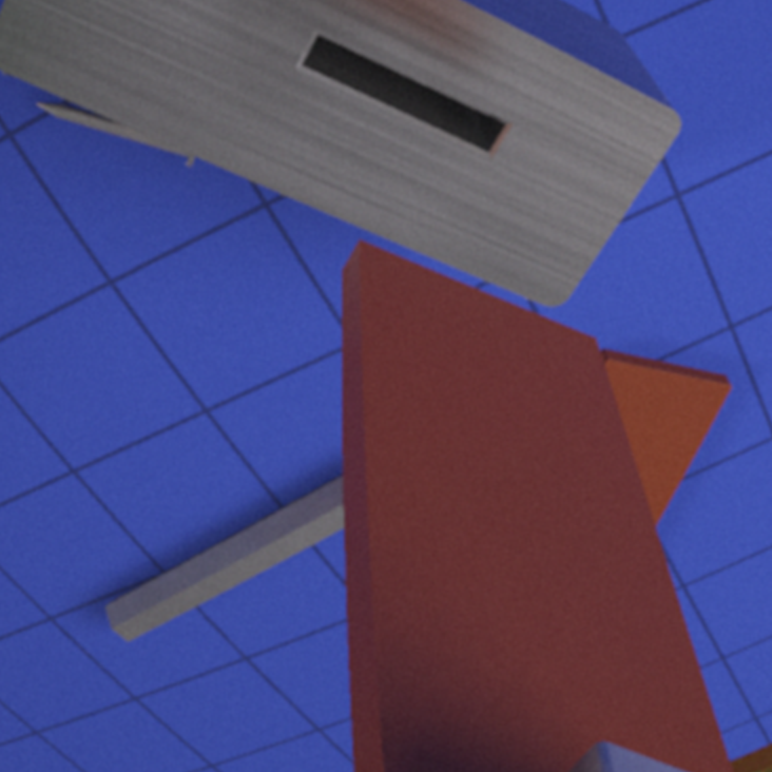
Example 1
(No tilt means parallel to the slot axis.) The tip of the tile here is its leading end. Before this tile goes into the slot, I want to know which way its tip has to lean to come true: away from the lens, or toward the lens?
Away from the lens

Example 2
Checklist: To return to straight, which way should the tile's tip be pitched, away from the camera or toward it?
The tip should be pitched 2° away from the camera.

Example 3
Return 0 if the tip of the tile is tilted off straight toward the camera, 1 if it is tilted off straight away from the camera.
0

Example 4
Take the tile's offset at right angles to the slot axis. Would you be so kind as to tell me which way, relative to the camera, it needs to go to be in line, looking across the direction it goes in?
Toward the camera

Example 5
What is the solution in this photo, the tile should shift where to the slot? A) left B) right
A
